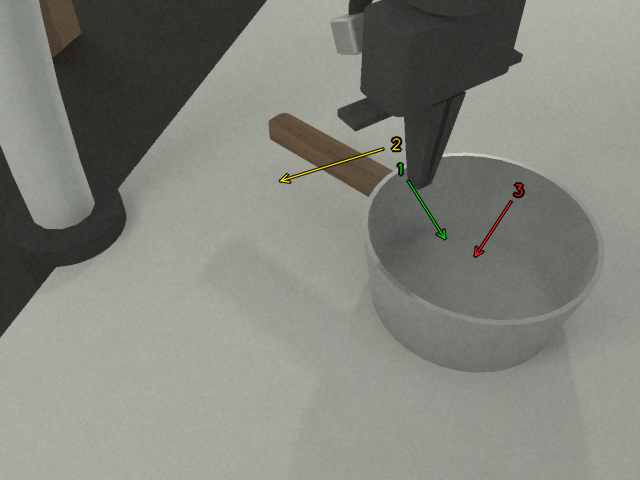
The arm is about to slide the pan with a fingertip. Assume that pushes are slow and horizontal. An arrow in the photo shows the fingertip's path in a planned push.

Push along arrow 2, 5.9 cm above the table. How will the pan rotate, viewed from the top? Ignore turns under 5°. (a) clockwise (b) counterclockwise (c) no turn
b
